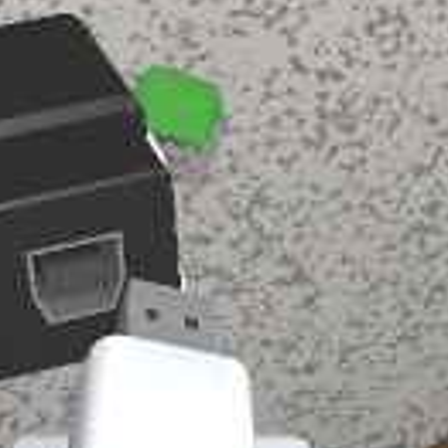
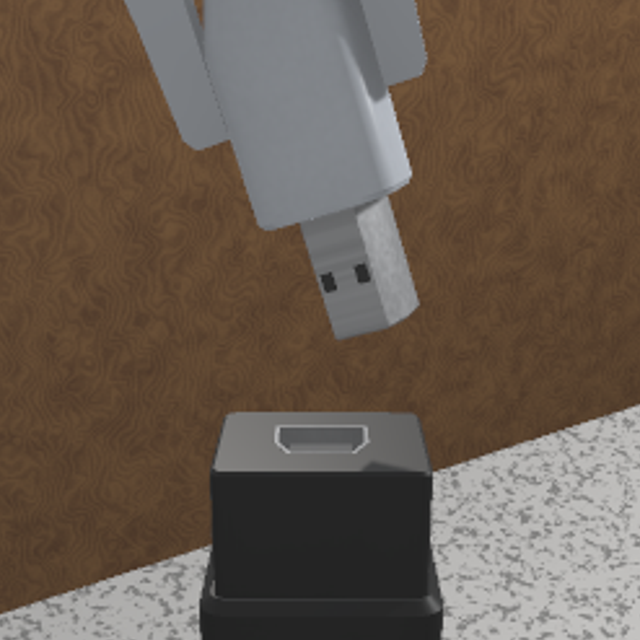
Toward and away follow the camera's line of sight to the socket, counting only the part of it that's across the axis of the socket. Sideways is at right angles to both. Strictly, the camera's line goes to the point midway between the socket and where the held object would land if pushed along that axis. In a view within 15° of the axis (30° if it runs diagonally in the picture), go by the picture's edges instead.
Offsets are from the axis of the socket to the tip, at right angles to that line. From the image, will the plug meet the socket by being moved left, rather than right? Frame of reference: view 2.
Yes
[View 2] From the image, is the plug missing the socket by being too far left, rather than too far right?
No
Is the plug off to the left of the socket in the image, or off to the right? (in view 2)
It's off to the right.
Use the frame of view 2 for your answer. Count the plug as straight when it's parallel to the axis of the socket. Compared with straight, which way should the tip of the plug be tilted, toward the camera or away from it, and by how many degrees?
Away from the camera, 2.4°
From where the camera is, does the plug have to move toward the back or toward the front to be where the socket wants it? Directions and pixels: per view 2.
front
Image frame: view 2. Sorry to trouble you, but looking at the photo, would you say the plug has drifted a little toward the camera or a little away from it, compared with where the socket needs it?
away
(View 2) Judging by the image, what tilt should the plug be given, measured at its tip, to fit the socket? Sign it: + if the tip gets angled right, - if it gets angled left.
-17.7°
